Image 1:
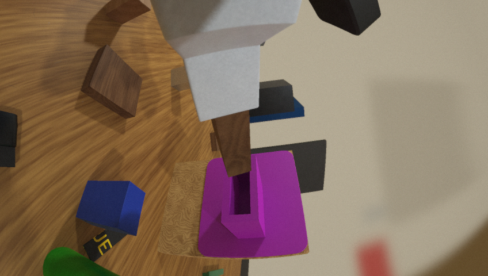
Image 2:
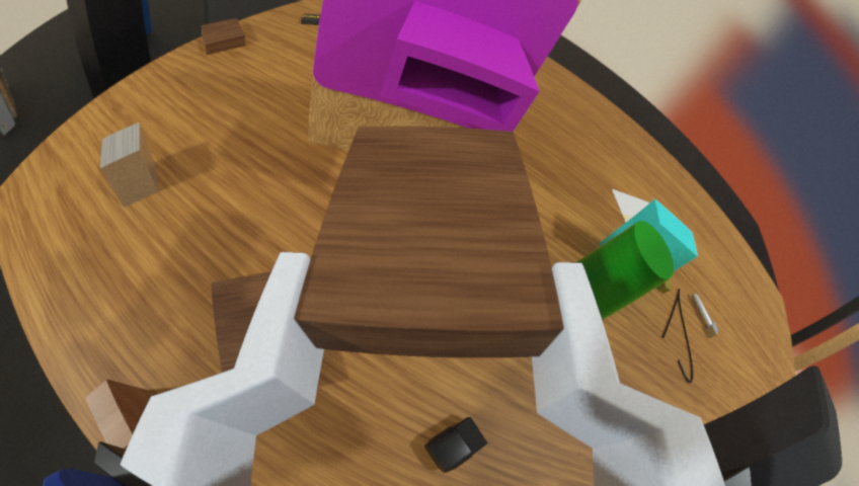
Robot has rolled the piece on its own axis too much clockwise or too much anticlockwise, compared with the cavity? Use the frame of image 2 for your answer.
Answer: anticlockwise
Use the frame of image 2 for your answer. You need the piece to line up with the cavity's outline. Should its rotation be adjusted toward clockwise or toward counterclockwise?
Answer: It should be adjusted toward clockwise.
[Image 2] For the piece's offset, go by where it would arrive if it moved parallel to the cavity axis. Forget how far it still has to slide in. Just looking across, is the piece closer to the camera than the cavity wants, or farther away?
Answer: closer
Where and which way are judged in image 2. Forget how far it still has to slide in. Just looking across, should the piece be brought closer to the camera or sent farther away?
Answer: farther away
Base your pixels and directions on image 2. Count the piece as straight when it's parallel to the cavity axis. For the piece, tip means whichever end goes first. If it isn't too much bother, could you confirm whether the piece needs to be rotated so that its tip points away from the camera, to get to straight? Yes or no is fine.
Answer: No
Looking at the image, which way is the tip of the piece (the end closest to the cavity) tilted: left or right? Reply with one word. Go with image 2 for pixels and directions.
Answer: left
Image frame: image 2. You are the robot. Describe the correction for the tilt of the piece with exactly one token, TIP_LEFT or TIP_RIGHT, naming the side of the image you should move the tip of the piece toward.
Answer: TIP_RIGHT
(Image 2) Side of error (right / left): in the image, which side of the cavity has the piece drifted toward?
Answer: Left
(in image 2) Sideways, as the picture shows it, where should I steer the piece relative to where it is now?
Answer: Further right
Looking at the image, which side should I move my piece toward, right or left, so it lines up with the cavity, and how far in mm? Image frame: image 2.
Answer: Right, 7.5 mm
